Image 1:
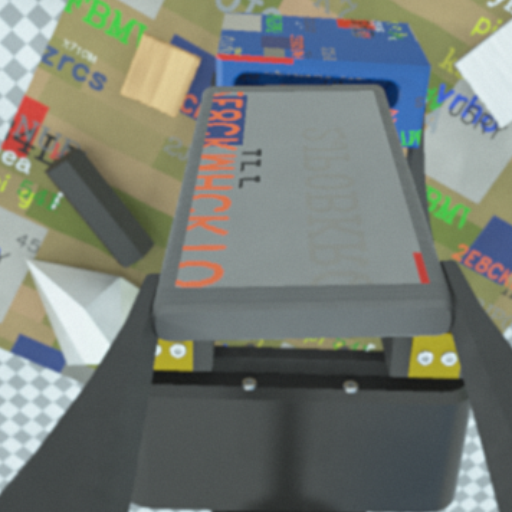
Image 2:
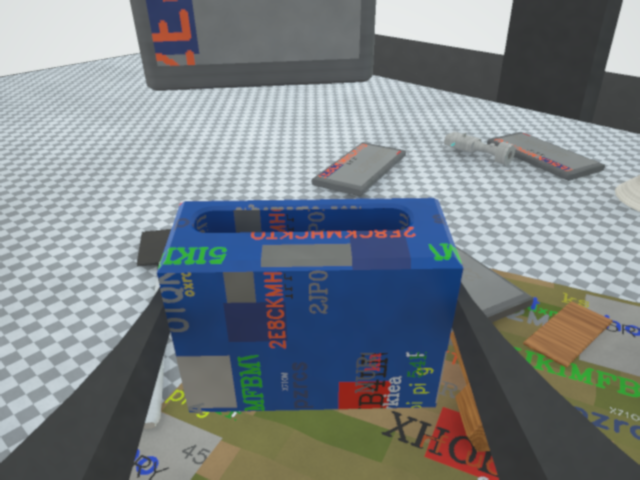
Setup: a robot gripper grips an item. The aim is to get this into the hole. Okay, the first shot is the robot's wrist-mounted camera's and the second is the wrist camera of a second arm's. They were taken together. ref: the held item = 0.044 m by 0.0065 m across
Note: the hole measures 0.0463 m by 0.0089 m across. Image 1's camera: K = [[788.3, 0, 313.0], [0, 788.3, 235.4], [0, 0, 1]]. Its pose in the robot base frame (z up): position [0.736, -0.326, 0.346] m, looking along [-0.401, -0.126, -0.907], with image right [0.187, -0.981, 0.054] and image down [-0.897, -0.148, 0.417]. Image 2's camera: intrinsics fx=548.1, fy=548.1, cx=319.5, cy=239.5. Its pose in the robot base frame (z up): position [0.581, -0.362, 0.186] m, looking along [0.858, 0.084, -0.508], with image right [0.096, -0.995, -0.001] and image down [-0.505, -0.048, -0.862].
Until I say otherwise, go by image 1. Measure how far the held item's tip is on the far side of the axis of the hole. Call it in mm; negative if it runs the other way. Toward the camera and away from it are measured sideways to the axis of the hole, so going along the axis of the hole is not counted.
-9

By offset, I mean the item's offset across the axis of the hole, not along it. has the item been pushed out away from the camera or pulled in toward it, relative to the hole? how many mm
pulled in toward the camera, 9 mm

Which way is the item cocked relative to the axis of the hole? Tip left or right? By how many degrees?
0°

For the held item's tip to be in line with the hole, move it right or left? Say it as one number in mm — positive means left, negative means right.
-6

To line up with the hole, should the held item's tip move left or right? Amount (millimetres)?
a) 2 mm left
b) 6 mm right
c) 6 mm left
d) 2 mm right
b

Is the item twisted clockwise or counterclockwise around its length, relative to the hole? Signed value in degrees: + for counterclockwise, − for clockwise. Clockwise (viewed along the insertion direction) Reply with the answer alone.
4

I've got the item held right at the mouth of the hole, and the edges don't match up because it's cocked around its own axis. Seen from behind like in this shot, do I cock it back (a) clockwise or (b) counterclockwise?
a

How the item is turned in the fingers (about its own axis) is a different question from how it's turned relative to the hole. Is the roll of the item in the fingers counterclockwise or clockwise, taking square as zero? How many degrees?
clockwise, 2°

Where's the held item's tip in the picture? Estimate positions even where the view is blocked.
(293, 97)

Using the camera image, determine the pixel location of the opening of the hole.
(317, 92)

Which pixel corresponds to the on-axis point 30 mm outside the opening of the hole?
(322, 135)

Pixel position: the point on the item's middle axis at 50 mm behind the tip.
(298, 191)

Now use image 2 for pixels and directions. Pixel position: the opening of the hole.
(302, 217)

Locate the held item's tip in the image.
(261, 82)

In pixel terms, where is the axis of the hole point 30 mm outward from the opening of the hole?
(299, 80)

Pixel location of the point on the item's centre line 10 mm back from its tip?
(257, 29)

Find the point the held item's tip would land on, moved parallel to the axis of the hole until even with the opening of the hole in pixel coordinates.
(269, 197)

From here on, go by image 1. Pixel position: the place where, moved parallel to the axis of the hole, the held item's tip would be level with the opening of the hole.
(291, 62)

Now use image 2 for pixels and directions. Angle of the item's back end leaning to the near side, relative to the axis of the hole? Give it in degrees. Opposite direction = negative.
0

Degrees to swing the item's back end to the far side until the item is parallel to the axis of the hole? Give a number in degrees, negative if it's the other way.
0

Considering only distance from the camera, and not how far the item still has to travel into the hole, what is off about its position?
It is too far from the camera

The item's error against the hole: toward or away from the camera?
Away

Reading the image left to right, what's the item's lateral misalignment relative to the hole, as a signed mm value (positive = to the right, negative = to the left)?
-7 mm
